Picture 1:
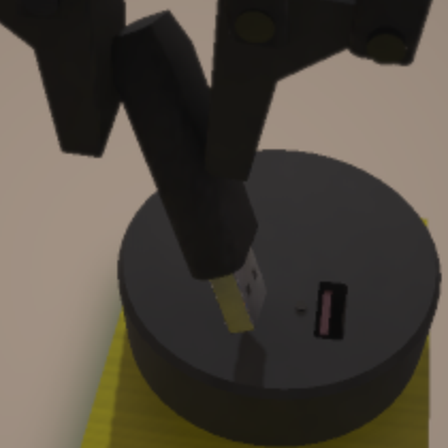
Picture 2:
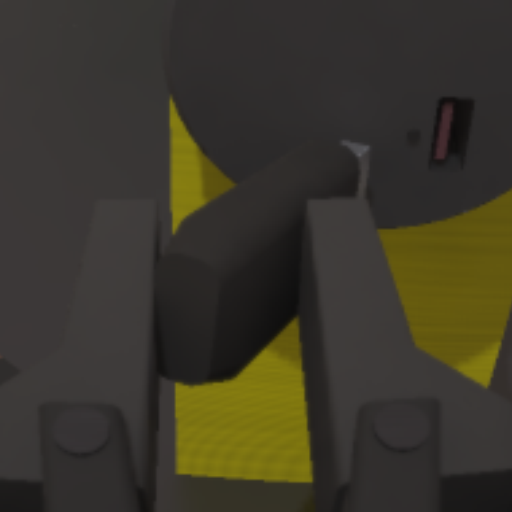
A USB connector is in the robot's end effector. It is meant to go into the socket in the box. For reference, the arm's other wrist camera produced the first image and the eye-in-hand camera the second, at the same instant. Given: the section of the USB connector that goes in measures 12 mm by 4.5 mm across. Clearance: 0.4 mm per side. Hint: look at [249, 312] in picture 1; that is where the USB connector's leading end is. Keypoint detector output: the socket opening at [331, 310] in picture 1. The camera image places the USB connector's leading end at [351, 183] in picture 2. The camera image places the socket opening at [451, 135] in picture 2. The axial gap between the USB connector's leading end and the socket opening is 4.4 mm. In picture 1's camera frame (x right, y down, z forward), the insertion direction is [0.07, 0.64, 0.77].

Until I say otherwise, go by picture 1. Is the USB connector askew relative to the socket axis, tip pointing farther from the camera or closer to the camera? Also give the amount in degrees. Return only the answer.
21° closer

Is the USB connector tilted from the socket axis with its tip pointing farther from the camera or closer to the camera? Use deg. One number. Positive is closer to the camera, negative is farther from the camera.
+21

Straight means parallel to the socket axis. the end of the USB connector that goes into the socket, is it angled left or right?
right

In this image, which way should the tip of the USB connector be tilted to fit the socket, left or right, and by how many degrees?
Left, 21 degrees

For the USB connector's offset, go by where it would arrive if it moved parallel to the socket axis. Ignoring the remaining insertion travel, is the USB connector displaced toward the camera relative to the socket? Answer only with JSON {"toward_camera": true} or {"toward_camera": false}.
{"toward_camera": true}

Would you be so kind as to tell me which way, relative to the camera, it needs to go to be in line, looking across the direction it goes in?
Away from the camera

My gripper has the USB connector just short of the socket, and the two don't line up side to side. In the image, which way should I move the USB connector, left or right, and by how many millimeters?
Right, 14.1 mm
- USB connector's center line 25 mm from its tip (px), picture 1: [200, 180]
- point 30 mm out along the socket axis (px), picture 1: [349, 187]
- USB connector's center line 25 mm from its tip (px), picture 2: [285, 238]
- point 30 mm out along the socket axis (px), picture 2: [479, 279]
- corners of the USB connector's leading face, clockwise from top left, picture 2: [341, 139], [372, 146], [360, 226], [330, 219]
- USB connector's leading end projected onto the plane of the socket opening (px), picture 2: [350, 165]
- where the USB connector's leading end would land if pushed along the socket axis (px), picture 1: [248, 327]
